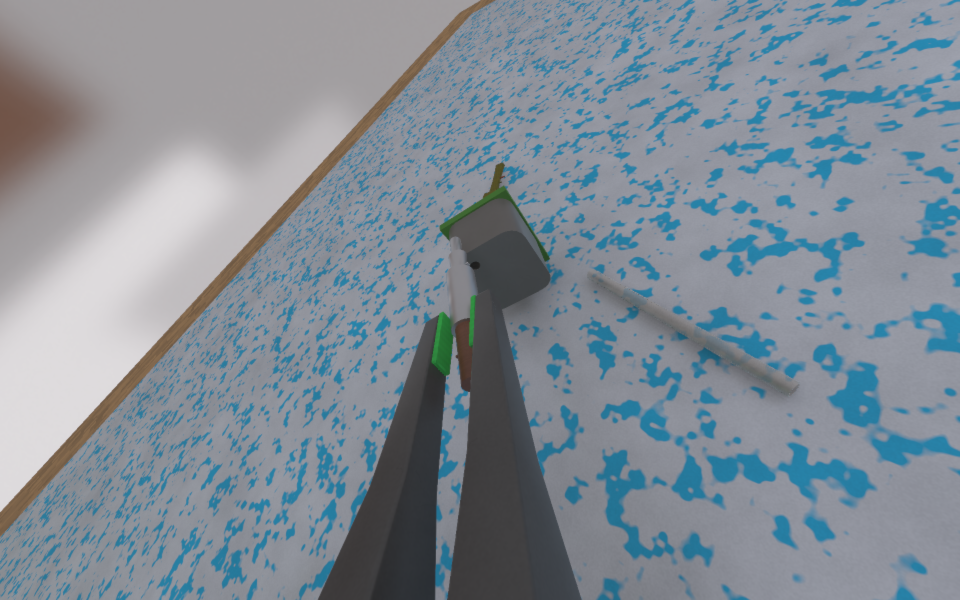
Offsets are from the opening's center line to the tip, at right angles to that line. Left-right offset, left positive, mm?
8 mm

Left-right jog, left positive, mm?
-8 mm

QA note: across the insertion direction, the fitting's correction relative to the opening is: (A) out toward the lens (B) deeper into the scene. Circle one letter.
B

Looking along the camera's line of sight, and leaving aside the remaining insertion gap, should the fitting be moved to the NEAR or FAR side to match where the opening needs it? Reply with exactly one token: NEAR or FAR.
FAR
